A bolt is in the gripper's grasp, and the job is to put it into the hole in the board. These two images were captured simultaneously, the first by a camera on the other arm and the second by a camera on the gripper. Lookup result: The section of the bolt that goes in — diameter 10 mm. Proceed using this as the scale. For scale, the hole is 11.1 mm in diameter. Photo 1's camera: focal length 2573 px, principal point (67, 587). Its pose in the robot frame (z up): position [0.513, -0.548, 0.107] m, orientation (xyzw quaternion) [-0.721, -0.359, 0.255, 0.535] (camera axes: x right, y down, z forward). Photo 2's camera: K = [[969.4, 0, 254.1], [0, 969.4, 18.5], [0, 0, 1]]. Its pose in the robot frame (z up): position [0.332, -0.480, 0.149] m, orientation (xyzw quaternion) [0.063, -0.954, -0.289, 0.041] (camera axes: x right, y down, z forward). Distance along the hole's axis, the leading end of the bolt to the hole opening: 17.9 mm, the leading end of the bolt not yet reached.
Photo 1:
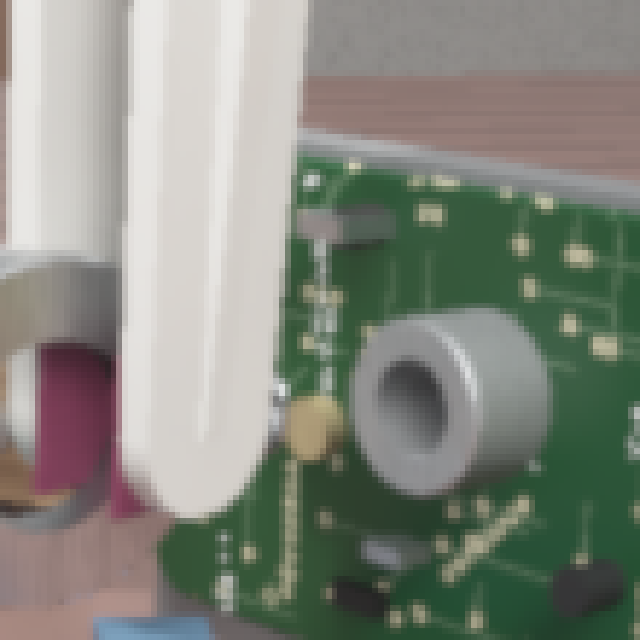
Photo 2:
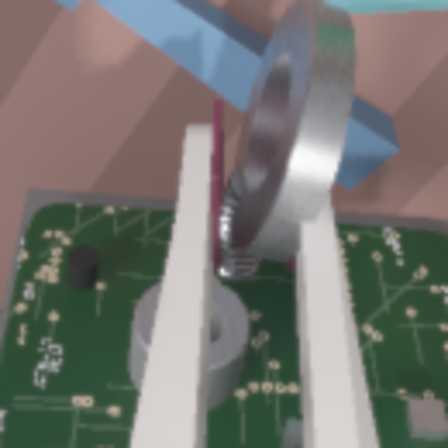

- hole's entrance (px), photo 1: (411, 408)
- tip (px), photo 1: (266, 408)
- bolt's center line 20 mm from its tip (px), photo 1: (101, 424)
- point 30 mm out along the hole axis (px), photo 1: (203, 446)
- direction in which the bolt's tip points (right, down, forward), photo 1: [0.89, -0.11, 0.45]
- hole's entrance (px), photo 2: (192, 319)
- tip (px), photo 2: (229, 254)
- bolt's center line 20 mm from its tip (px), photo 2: (271, 163)
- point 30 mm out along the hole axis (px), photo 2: (214, 188)
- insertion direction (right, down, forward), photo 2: [-0.14, 0.83, 0.55]
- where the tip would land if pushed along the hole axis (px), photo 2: (215, 328)
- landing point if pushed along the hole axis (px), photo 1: (386, 388)
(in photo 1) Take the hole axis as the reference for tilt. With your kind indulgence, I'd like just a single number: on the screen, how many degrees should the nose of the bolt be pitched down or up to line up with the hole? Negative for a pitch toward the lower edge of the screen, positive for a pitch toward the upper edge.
+4°
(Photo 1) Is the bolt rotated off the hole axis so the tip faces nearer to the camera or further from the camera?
nearer
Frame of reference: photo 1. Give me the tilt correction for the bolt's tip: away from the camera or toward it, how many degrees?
Away from the camera, 9°
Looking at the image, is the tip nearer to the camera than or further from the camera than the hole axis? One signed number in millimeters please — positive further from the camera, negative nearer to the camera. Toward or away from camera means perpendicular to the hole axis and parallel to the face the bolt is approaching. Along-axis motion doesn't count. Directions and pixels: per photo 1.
3.2
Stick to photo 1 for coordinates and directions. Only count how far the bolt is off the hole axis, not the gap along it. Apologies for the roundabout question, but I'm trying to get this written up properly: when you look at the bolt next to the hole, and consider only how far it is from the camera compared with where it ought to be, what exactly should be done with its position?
Move it closer to the camera
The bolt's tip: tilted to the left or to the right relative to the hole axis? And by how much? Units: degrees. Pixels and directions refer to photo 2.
10 deg left
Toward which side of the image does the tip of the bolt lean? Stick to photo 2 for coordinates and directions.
Left
